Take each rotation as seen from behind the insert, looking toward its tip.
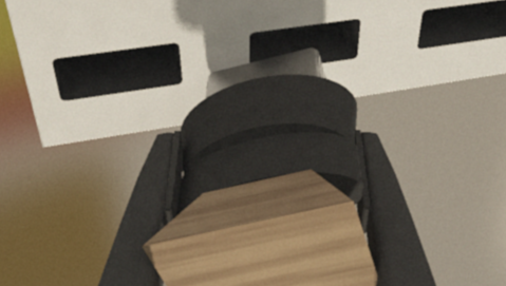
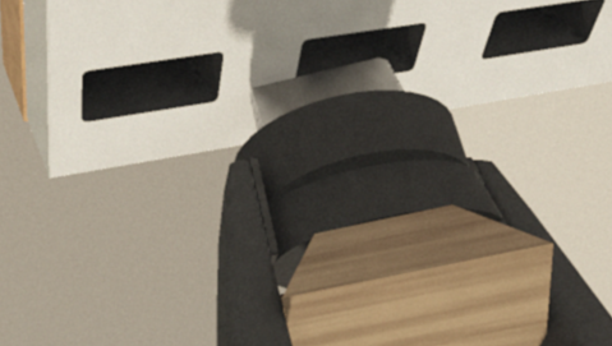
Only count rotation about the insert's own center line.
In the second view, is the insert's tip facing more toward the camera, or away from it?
Away
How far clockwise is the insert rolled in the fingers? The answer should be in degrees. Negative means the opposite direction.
-17
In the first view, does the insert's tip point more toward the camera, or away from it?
Away
